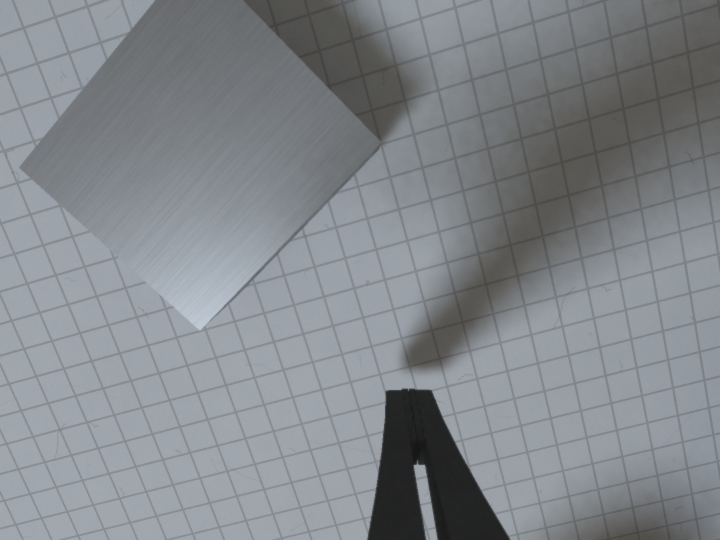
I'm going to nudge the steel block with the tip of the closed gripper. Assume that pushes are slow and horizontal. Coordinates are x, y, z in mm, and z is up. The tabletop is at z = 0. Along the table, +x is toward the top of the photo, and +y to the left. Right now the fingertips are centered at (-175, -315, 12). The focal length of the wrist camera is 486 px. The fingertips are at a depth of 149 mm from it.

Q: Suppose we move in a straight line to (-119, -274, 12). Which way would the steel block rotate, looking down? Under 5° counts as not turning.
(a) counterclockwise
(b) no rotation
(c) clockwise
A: b

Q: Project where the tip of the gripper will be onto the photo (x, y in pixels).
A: (269, 213)

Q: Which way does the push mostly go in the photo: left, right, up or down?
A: up
